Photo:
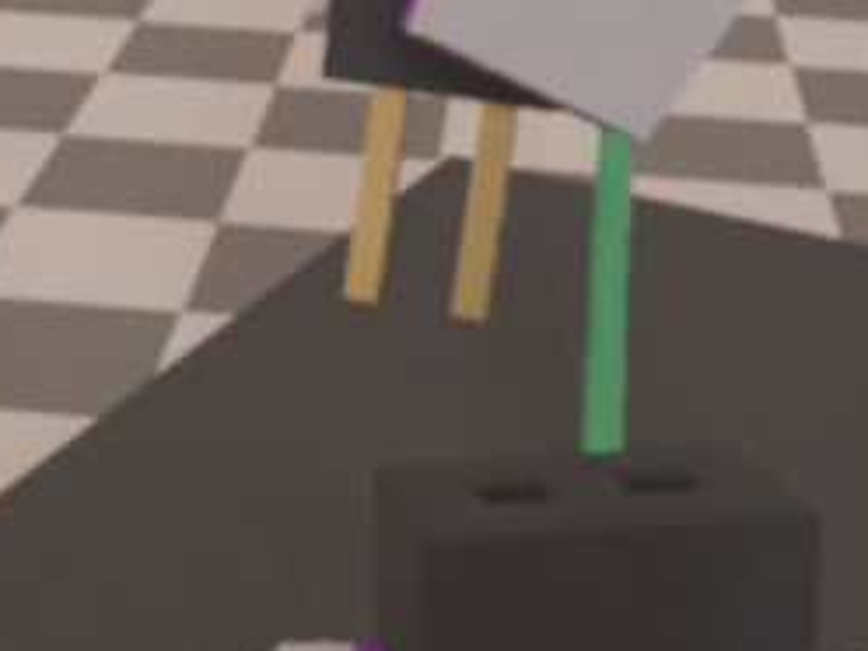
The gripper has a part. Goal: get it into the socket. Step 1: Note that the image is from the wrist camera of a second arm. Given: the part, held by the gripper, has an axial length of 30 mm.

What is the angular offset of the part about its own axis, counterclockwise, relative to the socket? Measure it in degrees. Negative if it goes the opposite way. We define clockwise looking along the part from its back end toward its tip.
-21

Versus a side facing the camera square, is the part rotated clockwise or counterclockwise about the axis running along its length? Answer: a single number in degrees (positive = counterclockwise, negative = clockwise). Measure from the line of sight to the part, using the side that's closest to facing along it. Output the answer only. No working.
-8

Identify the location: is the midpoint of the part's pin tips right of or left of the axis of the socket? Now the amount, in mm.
10 mm left

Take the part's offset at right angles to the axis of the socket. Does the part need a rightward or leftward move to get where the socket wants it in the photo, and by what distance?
Rightward, 10 mm

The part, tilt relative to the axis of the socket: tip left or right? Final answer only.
Left

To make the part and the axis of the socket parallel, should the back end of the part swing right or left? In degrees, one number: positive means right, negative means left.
-9

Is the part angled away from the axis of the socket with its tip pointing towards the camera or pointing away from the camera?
Towards

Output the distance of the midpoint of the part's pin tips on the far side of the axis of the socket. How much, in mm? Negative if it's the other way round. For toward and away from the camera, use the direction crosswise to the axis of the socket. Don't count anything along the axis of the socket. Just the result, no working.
41

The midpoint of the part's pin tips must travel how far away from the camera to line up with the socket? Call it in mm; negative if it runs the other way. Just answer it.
-41

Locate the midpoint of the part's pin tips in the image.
(415, 307)

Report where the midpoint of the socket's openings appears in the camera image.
(587, 484)

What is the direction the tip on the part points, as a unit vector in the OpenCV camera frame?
[-0.14, 0.98, 0.15]

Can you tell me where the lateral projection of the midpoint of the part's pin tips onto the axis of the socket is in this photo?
(587, 466)

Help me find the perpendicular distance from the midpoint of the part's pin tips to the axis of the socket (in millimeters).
43
